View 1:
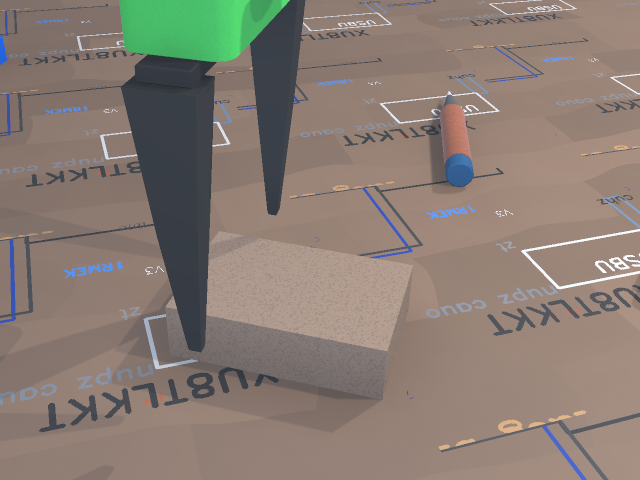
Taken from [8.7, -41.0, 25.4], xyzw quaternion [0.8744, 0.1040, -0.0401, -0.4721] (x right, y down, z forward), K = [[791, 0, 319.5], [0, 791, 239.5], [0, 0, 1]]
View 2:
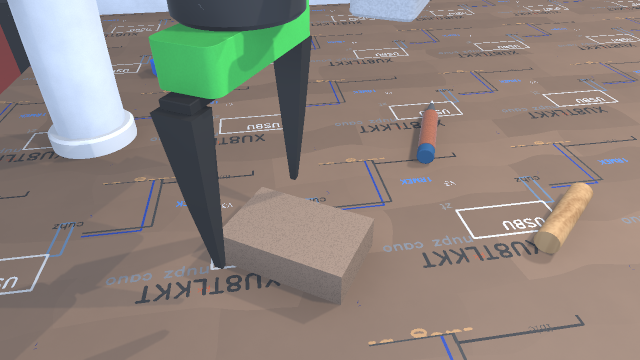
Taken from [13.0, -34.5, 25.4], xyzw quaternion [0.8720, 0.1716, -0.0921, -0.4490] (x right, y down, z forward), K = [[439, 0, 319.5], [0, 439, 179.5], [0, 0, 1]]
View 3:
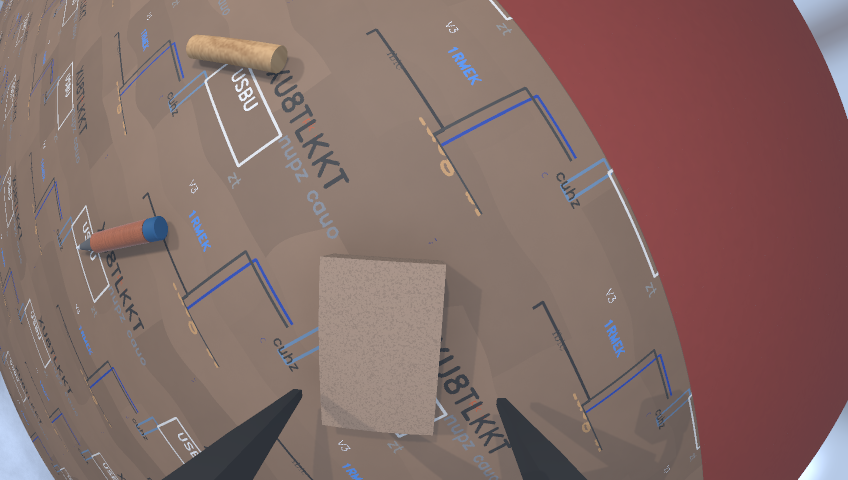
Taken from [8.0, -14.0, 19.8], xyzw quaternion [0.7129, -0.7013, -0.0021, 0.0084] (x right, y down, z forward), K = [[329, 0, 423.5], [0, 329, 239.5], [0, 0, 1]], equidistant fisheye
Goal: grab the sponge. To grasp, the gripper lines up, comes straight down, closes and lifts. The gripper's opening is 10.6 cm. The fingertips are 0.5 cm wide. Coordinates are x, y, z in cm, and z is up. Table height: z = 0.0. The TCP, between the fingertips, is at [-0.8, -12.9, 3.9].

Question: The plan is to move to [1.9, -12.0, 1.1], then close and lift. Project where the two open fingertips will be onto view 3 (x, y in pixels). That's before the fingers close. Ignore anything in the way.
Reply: [301, 332] and [476, 340]

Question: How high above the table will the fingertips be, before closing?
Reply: 1.1 cm

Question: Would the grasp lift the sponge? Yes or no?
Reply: Yes

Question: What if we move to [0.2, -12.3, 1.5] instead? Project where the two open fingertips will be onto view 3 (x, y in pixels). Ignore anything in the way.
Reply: [305, 361] and [480, 369]

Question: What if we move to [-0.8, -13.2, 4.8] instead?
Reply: [302, 400] and [506, 408]
